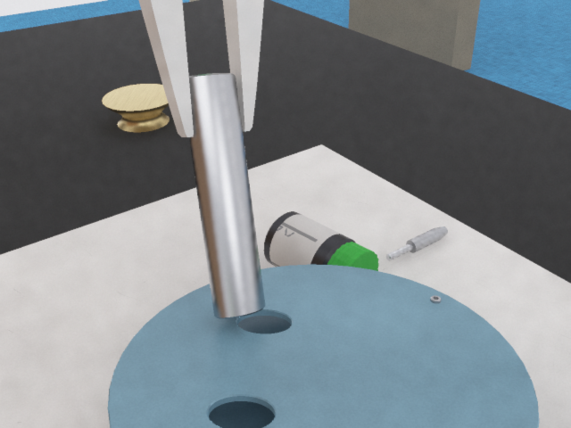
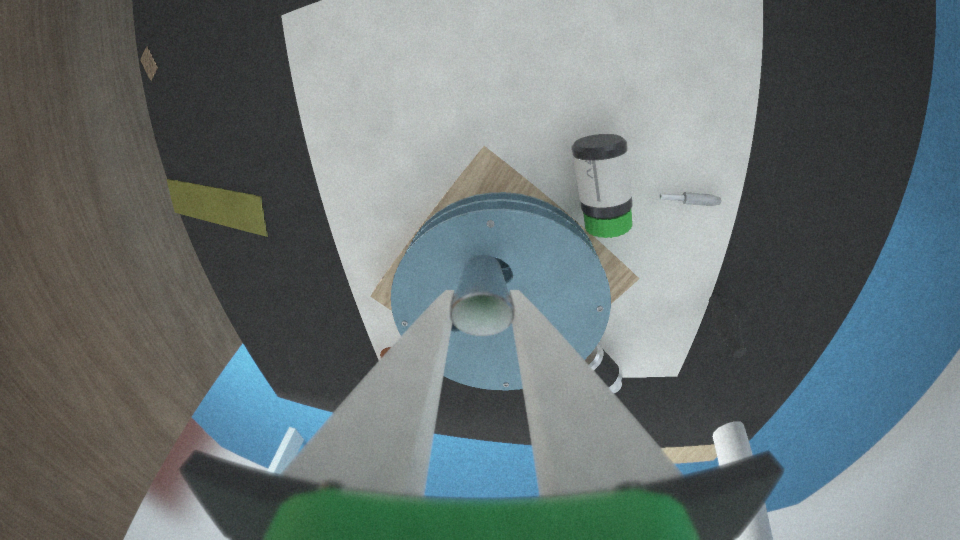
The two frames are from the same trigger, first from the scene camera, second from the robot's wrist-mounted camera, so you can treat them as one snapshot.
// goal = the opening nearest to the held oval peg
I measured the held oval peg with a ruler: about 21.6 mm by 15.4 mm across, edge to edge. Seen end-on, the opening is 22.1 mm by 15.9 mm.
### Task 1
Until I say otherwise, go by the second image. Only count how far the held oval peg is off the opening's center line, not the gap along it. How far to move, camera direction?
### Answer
4.0 mm away from the camera.

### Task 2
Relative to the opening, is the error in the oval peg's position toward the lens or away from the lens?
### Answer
Toward the lens

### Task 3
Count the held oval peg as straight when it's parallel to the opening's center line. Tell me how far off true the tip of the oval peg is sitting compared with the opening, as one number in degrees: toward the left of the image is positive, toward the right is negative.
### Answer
2°

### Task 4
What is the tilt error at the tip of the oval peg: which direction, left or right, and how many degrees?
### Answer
Left, 2°

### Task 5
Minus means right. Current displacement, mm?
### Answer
8.6 mm

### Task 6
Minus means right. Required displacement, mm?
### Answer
-8.6 mm

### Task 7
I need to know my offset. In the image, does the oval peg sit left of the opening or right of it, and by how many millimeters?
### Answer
Left of it, 8.6 mm

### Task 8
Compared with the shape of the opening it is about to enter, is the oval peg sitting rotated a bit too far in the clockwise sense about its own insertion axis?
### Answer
No

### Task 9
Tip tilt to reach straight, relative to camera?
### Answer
20° toward the camera.

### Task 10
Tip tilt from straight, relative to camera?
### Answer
20° away from the camera.

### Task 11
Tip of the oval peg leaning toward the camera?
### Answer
No
